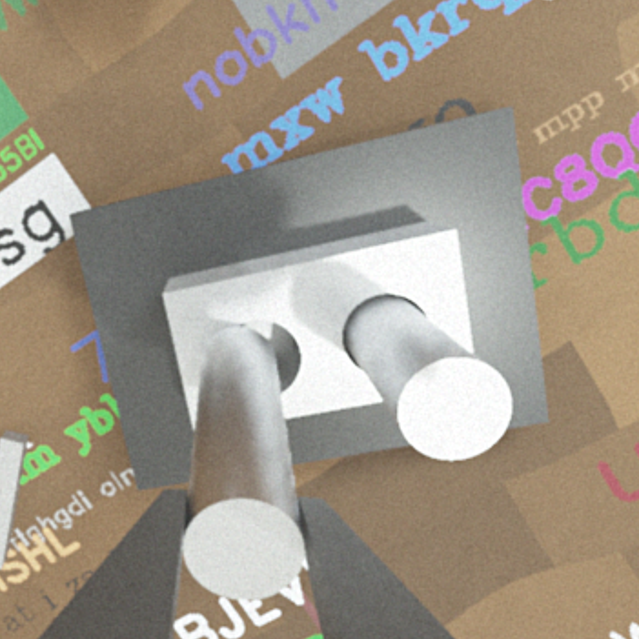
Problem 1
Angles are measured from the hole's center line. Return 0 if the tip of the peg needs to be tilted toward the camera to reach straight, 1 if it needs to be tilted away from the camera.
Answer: 1
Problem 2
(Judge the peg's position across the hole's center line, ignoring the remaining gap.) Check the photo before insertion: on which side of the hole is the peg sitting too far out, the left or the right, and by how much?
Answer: The left, 5.6 mm
